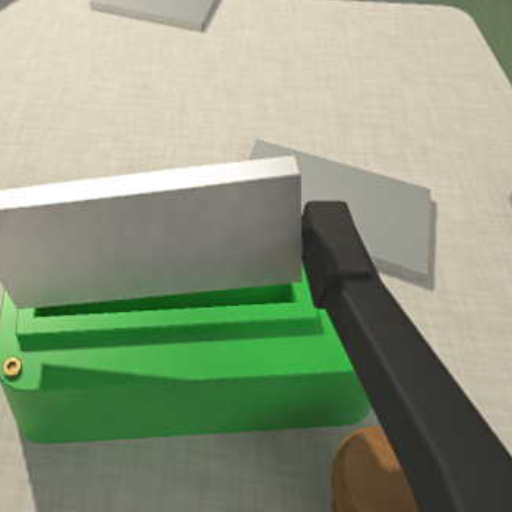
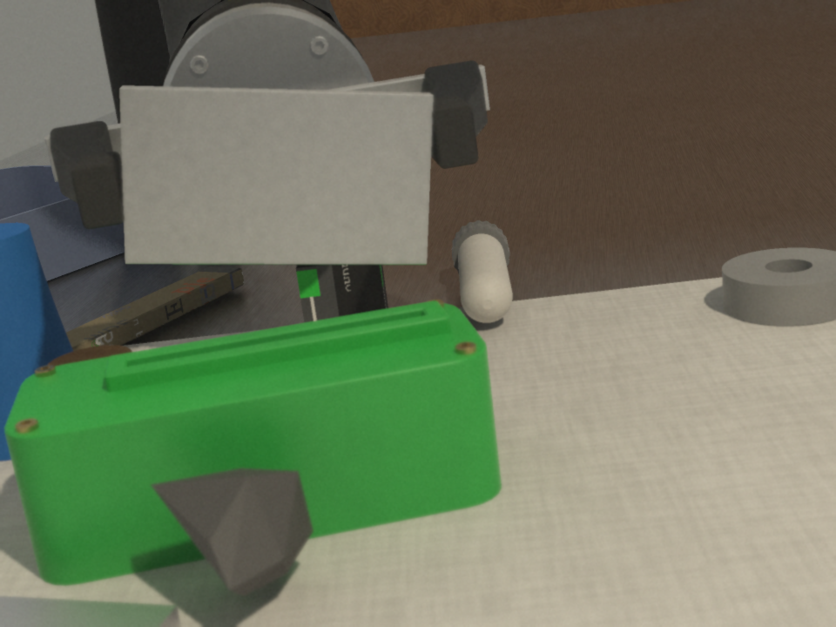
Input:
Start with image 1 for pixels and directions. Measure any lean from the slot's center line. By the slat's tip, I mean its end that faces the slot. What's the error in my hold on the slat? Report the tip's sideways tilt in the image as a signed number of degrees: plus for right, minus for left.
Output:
9°

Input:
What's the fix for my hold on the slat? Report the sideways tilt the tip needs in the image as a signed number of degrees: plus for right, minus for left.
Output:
-9°

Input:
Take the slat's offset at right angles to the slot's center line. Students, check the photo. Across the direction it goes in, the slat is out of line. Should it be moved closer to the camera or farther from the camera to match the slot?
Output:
Farther

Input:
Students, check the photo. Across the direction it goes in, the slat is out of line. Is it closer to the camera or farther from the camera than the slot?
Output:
Closer

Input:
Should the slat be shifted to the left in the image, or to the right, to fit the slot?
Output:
It should be shifted to the right.

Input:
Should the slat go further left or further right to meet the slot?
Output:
right

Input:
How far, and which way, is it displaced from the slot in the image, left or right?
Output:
2.6 mm left

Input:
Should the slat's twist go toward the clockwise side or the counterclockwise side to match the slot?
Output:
counterclockwise

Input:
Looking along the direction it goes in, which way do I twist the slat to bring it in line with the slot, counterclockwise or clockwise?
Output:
Twist it 3° counterclockwise.
